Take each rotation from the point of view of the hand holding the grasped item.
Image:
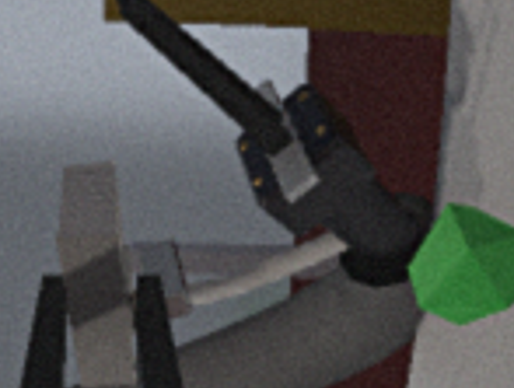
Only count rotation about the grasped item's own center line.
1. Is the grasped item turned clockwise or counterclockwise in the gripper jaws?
counterclockwise
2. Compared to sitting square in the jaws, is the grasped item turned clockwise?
no
